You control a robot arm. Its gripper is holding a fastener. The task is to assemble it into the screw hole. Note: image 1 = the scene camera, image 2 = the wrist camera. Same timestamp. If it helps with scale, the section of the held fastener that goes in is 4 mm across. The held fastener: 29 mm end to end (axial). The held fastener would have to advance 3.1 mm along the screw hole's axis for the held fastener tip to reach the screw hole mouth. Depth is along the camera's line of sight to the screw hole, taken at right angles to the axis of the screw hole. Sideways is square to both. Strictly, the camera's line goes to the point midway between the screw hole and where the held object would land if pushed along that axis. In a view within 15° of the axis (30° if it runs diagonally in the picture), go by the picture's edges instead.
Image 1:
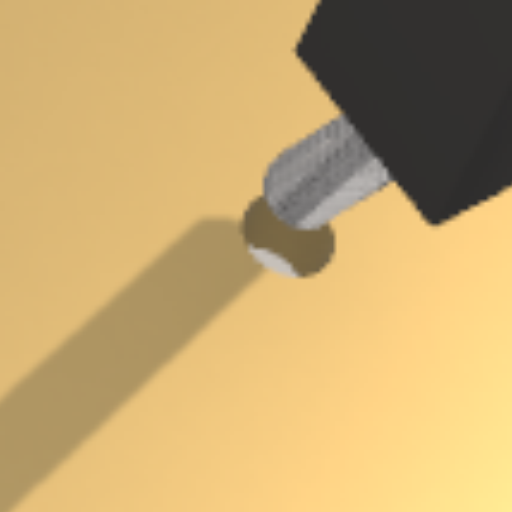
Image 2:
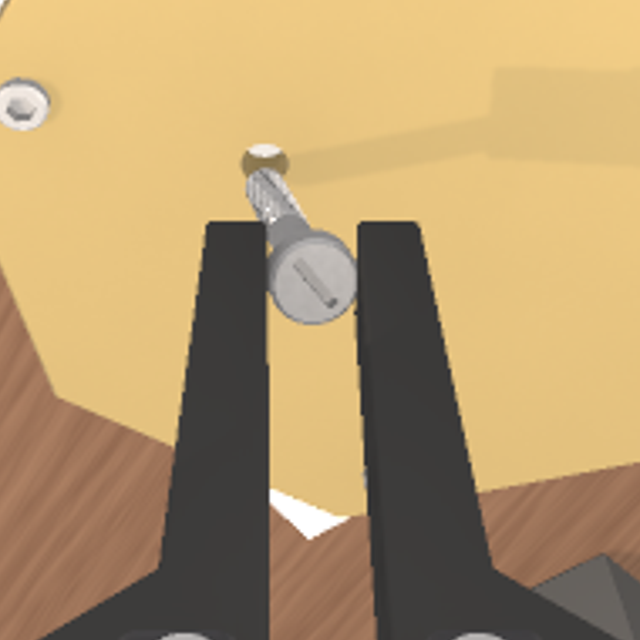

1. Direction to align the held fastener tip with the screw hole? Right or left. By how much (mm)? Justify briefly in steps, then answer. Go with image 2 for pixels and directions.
Leading end at (264, 187), screw hole at (264, 164)
Gap along the axis ≈ 3.1 mm
Pushed straight in, it lands at (264, 169)
Its miss has a component of 0.1 px left
Scale that way ≈ 10.1 px/mm
Offset = 0.1 / 10.1 = 0.0 mm
So: 0.0 mm
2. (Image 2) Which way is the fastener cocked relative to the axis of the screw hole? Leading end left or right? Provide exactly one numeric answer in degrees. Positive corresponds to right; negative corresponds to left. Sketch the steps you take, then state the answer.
Leading end at (264, 187)
20 mm back along its center line: (298, 250)
If it were straight, that would be at (264, 314)
The difference has a component of 33.3 px right
At about 11.43 px/mm, that's 33.3 / 11.43 = 2.9 mm
Its back end leans asin(2.9 / 20) = 8° that way, so its leading end points left
So: -8
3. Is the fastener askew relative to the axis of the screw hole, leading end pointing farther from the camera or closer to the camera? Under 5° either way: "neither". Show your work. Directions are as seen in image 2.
Leading end at (264, 187)
20 mm back along its center line: (298, 250)
If it were straight, that would be at (264, 314)
The difference has a component of 55.9 px closer to the camera
At about 9.08 px/mm, that's 55.9 / 9.08 = 6.2 mm
Its back end leans asin(6.2 / 20) = 18° that way, so its leading end points farther from the camera
So: farther
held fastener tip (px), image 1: (300, 189)
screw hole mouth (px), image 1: (288, 234)
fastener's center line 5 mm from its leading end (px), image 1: (337, 166)
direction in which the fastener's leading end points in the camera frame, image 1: [-0.32, 0.40, 0.86]
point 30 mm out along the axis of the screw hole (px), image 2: (264, 359)
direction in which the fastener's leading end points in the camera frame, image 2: [-0.15, -0.23, 0.96]
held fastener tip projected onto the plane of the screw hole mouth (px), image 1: (280, 224)
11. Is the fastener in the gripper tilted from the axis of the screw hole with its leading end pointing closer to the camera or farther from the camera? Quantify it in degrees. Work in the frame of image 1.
farther, 16°
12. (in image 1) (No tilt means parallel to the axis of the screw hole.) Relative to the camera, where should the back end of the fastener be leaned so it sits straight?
Away from the camera
